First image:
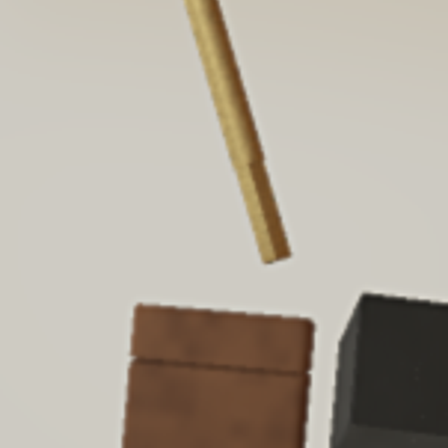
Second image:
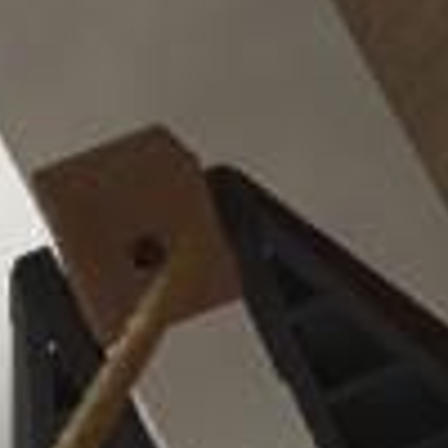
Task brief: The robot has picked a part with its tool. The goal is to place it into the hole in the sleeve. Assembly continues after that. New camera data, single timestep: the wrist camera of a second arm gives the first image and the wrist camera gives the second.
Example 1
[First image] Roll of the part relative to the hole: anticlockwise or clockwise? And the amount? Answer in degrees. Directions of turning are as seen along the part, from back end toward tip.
Hard to tell from this view: somewhere between 19 degrees clockwise and 16 degrees anticlockwise. I'd look again from closer, or from another side.
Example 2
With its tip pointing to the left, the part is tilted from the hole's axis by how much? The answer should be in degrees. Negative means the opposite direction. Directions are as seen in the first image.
-21
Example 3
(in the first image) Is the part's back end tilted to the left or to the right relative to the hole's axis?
Left
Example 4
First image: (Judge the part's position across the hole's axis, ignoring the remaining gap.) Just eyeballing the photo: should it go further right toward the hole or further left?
It should go further left.
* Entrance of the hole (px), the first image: (228, 311)
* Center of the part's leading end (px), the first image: (278, 261)
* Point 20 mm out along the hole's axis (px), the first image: (245, 111)
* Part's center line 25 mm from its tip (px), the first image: (207, 21)
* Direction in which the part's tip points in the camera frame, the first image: [0.28, 0.96, -0.07]
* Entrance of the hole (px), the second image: (148, 252)
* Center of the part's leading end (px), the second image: (195, 246)
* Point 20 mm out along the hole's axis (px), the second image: (177, 288)
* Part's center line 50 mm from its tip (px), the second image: (92, 423)
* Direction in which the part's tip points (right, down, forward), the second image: [0.35, -0.37, 0.86]
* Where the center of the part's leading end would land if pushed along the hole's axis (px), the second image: (187, 237)
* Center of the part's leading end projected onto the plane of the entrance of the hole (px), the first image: (273, 315)
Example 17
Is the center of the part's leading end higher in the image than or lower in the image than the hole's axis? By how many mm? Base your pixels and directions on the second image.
Higher, 1.7 mm
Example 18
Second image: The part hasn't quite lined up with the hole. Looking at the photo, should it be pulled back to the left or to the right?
It should be pulled back to the left.
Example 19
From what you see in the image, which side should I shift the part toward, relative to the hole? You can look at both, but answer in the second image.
The left
